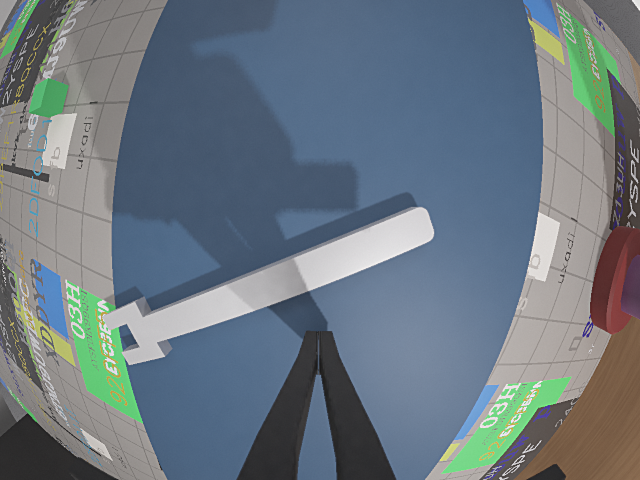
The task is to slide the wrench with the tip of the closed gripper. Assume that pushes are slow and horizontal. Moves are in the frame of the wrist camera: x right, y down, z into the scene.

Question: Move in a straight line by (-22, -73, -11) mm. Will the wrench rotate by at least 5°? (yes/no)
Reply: yes

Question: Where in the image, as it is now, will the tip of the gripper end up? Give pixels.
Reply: (264, 175)
